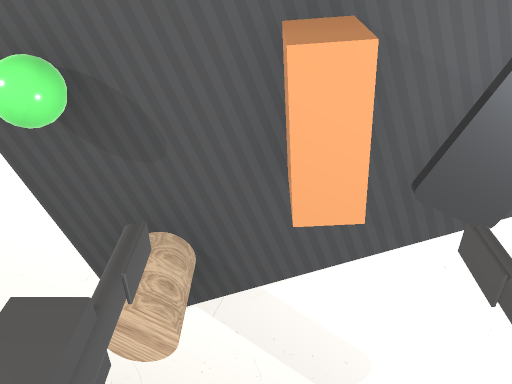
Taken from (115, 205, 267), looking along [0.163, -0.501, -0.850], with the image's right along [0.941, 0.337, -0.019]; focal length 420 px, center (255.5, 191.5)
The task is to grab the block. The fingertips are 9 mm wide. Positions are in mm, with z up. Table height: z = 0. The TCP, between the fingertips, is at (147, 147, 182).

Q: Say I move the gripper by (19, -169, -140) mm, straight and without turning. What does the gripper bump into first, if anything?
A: The cylinder
